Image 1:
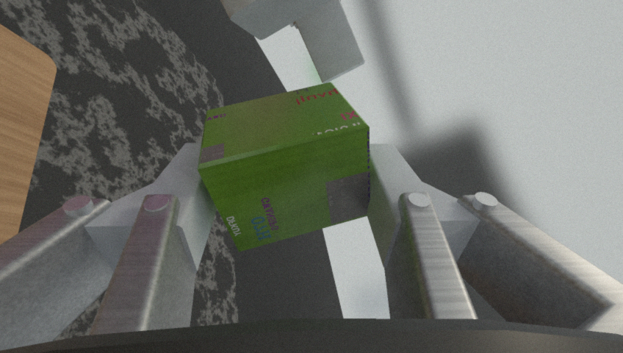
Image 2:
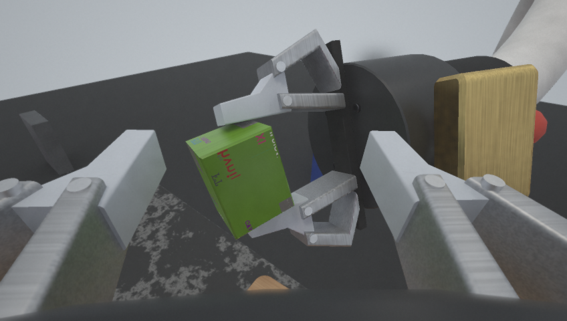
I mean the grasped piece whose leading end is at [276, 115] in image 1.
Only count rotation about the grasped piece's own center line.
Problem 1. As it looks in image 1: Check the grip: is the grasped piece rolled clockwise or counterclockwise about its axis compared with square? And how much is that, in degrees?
Counterclockwise, 10°
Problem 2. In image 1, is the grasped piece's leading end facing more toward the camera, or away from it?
Toward
